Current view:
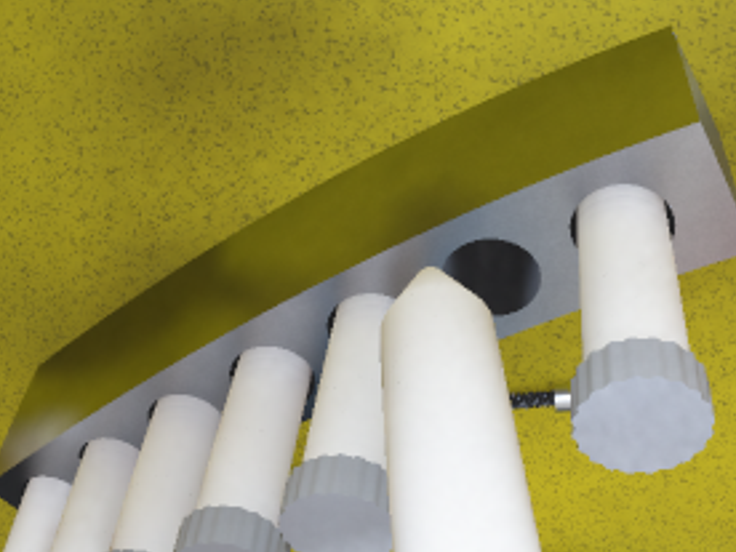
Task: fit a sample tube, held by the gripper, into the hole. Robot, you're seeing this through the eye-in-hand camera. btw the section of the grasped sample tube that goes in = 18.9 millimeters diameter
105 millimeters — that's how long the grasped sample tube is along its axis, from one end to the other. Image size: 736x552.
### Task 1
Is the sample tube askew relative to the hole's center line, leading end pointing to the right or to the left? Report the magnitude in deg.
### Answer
8 deg left
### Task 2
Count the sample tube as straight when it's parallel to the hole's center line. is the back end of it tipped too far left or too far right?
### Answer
right
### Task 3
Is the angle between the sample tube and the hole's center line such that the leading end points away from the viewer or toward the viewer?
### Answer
Away
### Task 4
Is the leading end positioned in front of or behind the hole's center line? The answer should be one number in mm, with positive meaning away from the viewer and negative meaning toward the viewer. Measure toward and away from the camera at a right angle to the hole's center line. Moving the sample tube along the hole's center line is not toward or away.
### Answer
-21.4
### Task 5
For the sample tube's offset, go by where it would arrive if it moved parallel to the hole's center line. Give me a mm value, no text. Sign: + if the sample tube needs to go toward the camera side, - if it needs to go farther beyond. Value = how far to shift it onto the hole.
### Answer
-21.4
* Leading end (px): (430, 277)
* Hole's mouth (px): (491, 278)
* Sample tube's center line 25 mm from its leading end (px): (440, 362)
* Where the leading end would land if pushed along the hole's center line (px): (443, 192)
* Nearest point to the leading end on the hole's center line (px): (485, 368)
